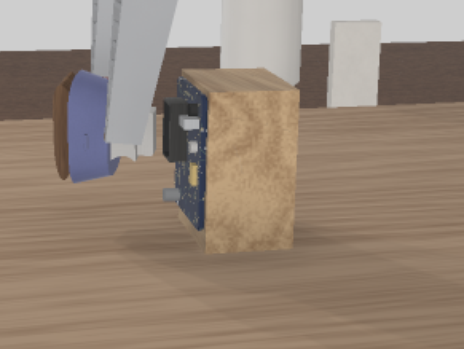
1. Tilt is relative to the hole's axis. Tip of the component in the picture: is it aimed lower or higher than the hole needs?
lower
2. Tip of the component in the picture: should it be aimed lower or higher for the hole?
higher
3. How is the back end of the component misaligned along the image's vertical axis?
Tilted up
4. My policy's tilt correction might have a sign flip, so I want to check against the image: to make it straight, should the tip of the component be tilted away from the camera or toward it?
The tip should be tilted away from the camera.
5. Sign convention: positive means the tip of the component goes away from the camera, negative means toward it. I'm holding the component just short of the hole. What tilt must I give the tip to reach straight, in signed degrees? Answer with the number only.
22
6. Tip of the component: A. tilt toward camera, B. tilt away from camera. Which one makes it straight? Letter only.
B
